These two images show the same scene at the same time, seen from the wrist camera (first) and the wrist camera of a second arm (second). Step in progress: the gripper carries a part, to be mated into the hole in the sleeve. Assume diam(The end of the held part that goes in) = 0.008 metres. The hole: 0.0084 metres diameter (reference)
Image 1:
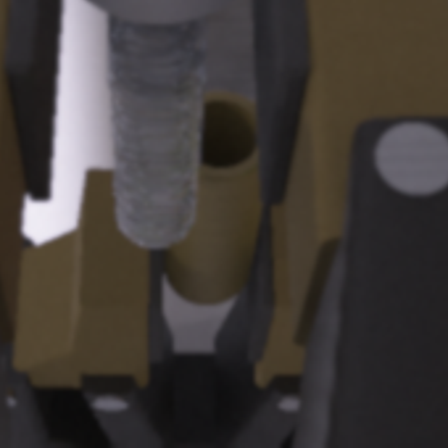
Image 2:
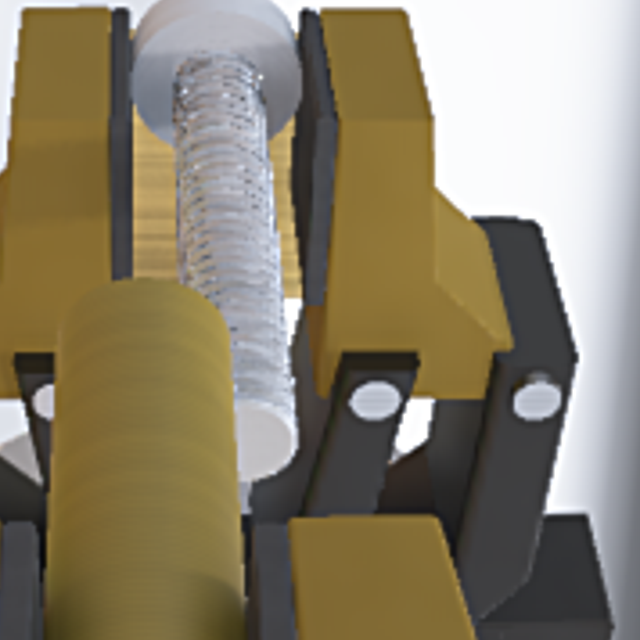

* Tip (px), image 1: (155,214)
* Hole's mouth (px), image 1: (219,133)
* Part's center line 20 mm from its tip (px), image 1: (156,115)
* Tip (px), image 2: (241,445)
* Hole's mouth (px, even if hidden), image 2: (143,340)
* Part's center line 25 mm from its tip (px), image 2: (226,223)
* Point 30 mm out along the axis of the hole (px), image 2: (141,88)
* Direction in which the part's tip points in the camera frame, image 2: [-0.01, 0.73, -0.68]
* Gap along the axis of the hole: 0.1 mm
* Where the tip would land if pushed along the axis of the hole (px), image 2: (241,446)
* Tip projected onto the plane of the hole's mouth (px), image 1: (155,214)
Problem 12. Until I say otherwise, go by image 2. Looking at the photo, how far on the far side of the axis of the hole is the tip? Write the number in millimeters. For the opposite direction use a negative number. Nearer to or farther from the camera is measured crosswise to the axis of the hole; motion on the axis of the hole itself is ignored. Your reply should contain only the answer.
+9.8
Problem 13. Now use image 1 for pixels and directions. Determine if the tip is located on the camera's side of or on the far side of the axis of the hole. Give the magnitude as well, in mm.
9.9 mm to the camera's side
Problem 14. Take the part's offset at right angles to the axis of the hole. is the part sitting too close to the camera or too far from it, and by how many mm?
too close to the camera, 9.9 mm
